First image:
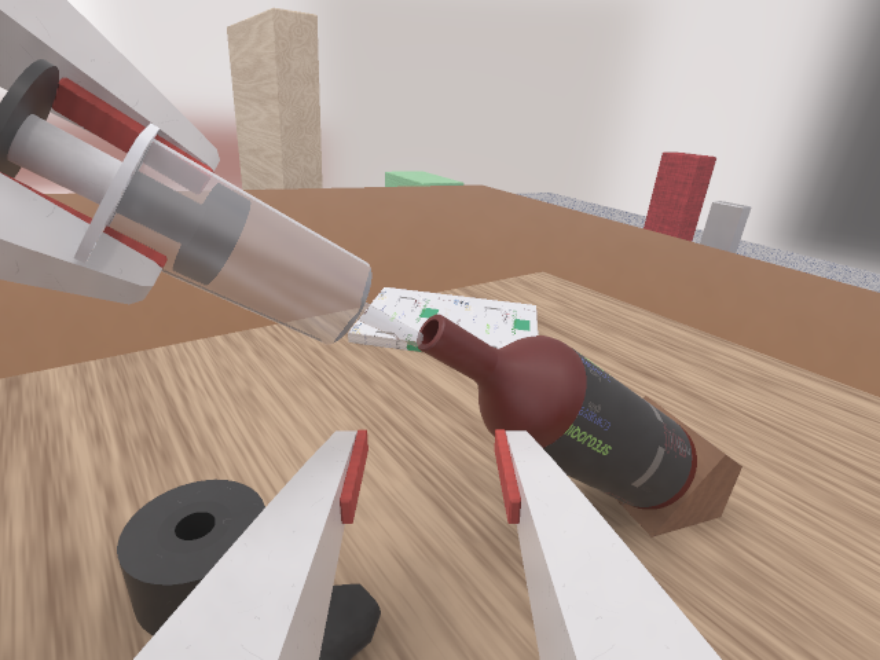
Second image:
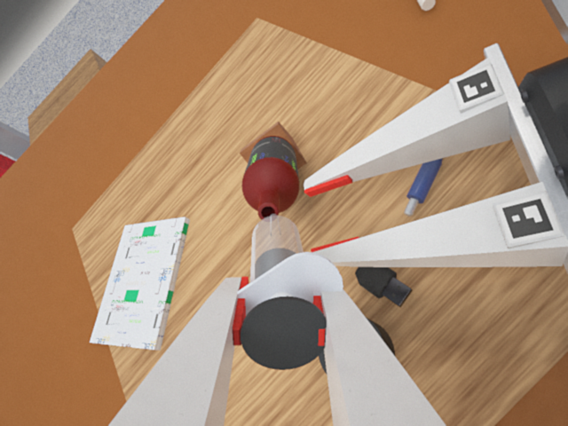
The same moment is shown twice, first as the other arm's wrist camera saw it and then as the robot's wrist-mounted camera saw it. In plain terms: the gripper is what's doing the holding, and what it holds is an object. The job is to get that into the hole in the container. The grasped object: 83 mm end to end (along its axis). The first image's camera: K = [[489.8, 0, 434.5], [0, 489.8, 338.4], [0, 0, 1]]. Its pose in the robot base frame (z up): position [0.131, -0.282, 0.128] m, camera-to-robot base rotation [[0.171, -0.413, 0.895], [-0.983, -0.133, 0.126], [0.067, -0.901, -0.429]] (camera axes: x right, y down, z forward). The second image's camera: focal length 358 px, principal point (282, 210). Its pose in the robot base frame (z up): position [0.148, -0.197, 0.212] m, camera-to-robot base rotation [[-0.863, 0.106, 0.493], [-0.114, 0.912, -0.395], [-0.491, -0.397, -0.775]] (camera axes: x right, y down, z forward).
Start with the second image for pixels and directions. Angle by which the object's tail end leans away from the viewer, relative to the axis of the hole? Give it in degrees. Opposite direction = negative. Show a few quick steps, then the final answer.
Leading end at (274, 217)
50 mm back along its center line: (279, 271)
If it were straight, that would be at (271, 272)
The difference has a component of 1.2 px toward the viewer
At about 2.36 px/mm, that's 1.2 / 2.36 = 0.5 mm
Its tail end leans asin(0.5 / 50) = 1° that way, so its leading end points away from the viewer
Answer: -1

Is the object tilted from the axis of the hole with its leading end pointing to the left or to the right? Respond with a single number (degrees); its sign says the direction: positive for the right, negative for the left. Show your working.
Leading end at (274, 217)
50 mm back along its center line: (279, 271)
If it were straight, that would be at (271, 272)
The difference has a component of 7.9 px to the right
At about 2.75 px/mm, that's 7.9 / 2.75 = 2.9 mm
Its tail end leans asin(2.9 / 50) = 3° that way, so its leading end points to the left
Answer: -3
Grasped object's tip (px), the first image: (418, 339)
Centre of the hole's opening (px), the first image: (429, 331)
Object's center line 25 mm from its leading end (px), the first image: (332, 296)
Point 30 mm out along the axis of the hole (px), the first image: (328, 272)
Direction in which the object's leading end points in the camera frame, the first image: [0.73, 0.39, 0.56]
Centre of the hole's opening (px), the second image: (268, 212)
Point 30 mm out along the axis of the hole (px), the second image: (265, 240)
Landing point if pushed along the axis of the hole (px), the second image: (274, 215)
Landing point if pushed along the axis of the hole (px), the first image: (424, 343)
